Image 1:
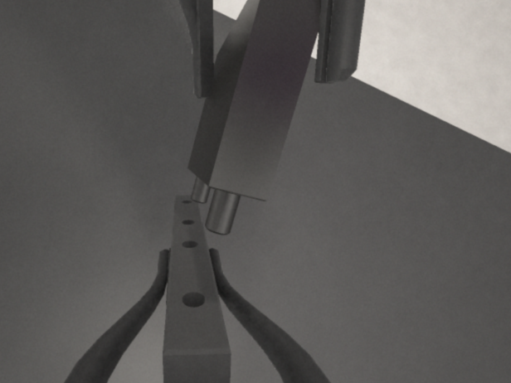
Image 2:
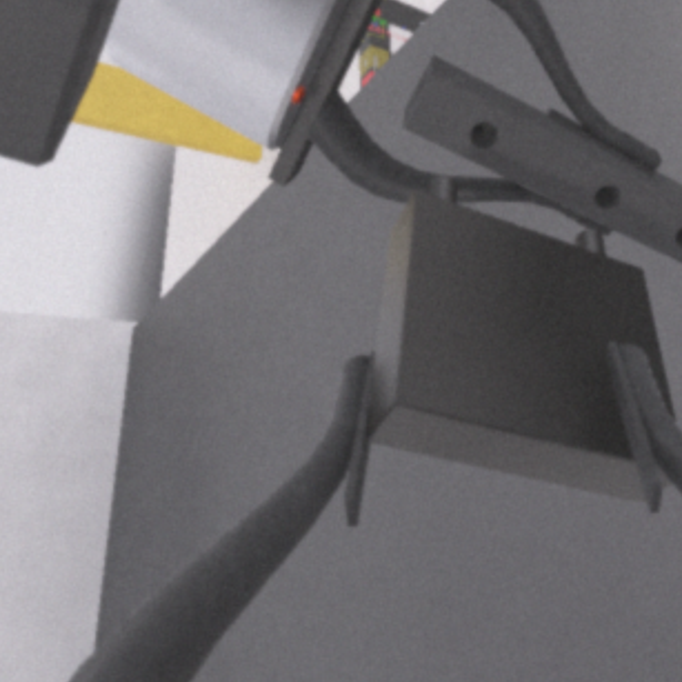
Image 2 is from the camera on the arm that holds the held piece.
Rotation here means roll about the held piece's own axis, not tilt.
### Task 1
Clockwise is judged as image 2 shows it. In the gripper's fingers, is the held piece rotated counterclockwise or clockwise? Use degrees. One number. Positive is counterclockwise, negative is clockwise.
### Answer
-27.4
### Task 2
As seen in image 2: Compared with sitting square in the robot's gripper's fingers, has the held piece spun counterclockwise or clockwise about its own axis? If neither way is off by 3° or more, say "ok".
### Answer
clockwise
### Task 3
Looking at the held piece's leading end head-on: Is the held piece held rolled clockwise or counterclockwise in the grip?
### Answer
counterclockwise
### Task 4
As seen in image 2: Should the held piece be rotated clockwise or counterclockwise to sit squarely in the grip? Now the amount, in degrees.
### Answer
counterclockwise, 27.4°
